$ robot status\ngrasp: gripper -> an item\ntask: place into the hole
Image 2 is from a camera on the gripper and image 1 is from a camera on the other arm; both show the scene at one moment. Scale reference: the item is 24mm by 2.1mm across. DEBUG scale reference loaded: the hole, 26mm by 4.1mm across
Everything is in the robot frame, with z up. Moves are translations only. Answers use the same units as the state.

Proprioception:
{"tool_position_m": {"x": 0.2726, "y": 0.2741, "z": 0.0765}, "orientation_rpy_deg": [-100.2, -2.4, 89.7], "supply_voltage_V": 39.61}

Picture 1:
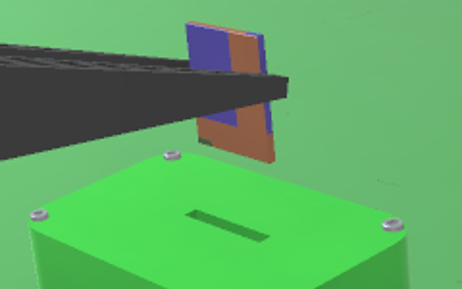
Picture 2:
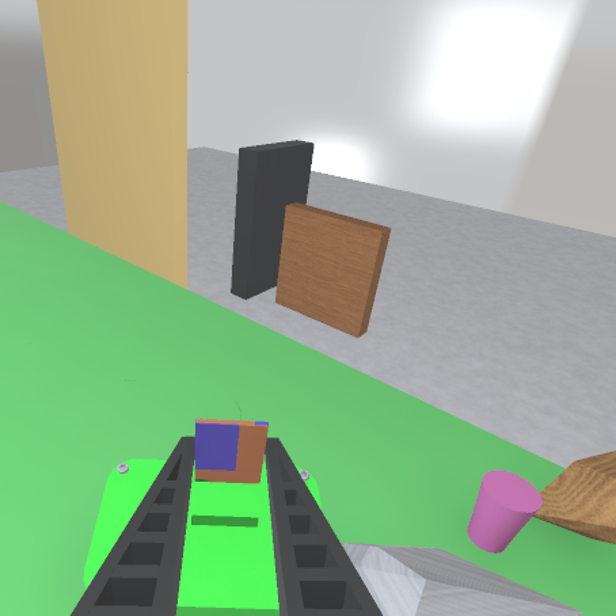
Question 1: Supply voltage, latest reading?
39.61 V

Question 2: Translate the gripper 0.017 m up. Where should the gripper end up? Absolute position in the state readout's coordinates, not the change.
{"x": 0.2726, "y": 0.2741, "z": 0.0935}
